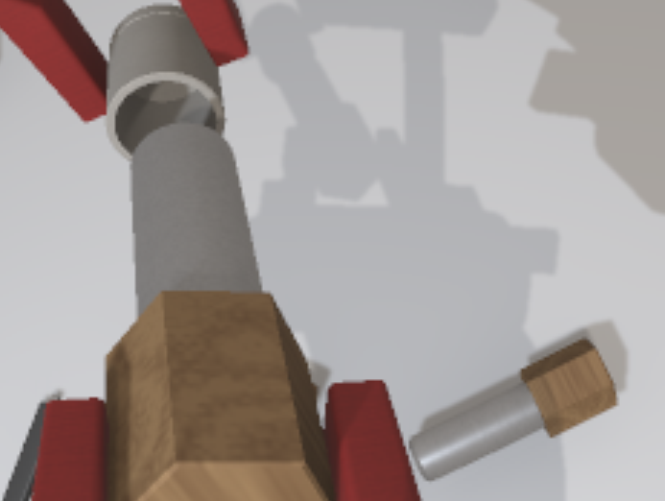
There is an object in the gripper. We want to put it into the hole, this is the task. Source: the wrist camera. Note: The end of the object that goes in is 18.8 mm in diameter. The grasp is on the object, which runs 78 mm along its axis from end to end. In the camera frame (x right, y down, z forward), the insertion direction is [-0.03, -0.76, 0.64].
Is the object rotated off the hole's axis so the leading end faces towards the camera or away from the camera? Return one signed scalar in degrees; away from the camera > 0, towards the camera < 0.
3
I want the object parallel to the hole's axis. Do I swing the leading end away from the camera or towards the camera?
Towards
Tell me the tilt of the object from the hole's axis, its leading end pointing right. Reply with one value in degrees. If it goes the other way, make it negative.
-2
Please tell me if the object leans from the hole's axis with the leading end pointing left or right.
Left
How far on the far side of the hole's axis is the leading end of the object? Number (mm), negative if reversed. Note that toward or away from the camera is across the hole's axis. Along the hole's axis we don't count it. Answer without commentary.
1
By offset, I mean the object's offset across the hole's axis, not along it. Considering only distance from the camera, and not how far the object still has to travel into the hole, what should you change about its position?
Move it closer to the camera
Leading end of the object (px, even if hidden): (182, 162)
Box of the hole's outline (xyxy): [114, 80, 216, 165]
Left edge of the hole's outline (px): (114, 127)
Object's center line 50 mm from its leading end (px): (207, 358)
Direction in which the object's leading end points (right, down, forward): [-0.07, -0.72, 0.69]
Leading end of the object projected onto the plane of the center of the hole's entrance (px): (180, 128)
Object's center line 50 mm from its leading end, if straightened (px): (195, 373)
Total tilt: 4°
